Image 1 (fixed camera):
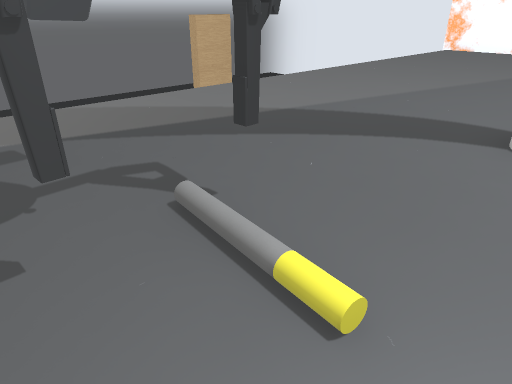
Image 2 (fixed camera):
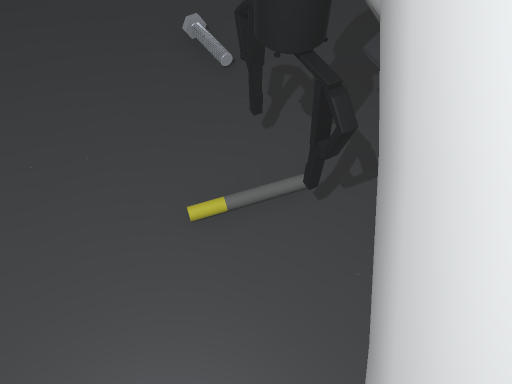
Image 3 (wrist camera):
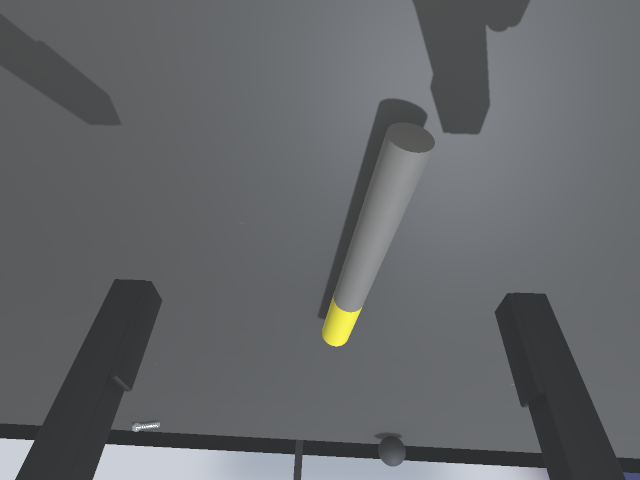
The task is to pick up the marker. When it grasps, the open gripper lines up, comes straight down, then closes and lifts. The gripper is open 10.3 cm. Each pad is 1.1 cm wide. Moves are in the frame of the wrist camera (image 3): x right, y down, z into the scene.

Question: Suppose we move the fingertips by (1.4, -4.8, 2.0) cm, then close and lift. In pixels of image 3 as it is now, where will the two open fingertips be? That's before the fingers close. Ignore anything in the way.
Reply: (219, 147) and (512, 155)

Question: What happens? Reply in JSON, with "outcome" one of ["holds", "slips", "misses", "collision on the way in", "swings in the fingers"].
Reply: {"outcome": "holds"}
